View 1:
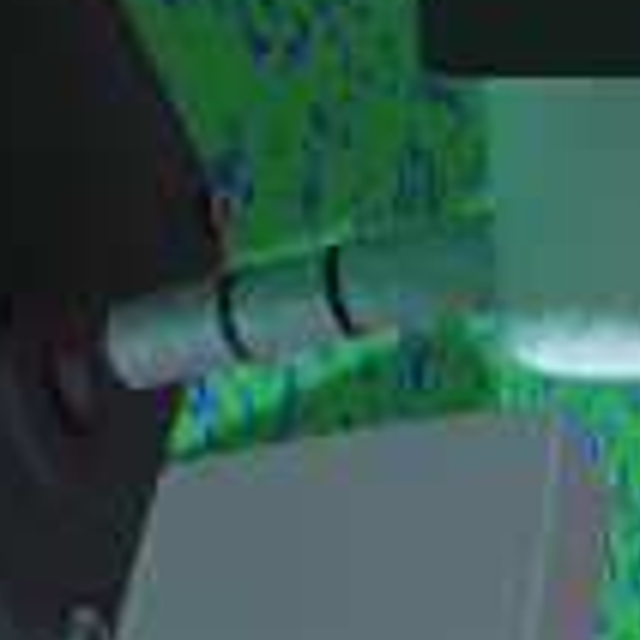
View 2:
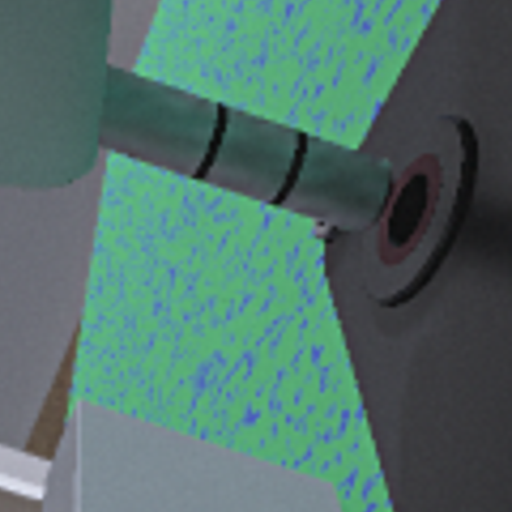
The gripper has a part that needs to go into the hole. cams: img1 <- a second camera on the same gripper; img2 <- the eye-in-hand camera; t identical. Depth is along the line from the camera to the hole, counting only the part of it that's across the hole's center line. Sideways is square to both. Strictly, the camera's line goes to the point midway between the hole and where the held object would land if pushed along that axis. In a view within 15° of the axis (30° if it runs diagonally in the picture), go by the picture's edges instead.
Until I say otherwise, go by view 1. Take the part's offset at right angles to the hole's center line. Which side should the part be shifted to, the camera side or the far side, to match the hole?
The camera side, 1.0 mm.

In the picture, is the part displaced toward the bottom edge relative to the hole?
No

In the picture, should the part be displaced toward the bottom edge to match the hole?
Yes

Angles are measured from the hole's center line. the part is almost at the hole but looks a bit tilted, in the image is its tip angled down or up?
its tip is angled up.

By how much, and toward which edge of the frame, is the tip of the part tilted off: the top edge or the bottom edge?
1.9° toward the top edge

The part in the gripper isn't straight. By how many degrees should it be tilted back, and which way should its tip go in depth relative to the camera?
4.0°, tip toward the camera

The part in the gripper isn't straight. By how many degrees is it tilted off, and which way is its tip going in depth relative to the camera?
4.0°, tip away from the camera

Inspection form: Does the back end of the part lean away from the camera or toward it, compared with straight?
The back end leans 4.0° toward the camera.
